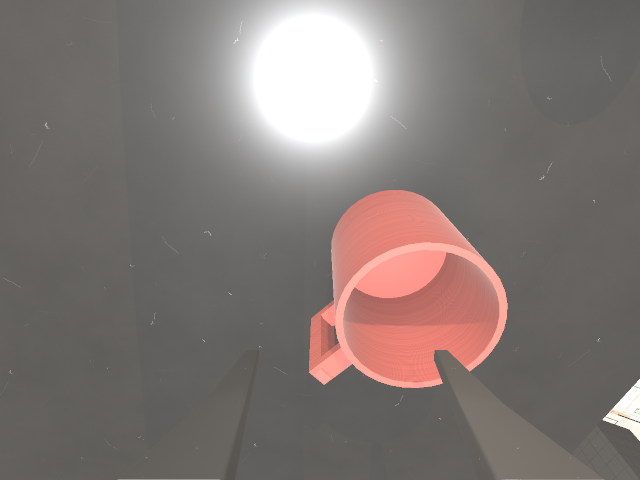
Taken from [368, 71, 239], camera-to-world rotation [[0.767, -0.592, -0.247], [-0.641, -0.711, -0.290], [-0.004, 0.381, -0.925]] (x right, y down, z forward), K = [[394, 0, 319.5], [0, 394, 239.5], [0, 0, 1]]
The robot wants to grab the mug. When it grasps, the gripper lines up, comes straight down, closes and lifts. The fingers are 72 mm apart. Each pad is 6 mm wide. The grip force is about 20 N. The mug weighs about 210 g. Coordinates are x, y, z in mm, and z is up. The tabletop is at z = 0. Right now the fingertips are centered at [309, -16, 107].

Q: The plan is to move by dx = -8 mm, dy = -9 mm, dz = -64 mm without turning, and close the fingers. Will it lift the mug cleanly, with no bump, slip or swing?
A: Yes.

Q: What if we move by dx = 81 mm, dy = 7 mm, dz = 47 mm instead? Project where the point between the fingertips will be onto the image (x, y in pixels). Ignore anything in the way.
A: [599, 288]

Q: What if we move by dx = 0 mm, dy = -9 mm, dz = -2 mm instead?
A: [359, 365]

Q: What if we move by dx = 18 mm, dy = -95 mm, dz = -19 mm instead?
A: [485, 427]

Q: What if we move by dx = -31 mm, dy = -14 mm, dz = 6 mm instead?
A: [310, 422]

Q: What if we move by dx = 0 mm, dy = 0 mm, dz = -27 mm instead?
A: [343, 317]

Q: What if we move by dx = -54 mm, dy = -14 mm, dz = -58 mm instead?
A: [284, 353]

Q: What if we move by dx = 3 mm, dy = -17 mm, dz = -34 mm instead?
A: [368, 329]

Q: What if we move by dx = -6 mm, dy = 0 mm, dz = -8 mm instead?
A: [333, 350]
